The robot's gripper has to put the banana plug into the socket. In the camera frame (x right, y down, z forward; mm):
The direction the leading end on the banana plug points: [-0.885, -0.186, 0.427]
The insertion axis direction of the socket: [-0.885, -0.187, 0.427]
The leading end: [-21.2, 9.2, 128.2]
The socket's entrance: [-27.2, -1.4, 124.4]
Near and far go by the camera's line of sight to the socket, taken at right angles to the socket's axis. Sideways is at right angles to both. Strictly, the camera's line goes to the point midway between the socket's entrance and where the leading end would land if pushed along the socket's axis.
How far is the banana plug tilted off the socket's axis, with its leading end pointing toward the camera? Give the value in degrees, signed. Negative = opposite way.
0
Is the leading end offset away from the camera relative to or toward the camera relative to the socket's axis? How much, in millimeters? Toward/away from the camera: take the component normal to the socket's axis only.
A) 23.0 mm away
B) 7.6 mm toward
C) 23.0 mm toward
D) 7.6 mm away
D
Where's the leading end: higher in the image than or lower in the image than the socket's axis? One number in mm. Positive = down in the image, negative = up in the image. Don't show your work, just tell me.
+8.5
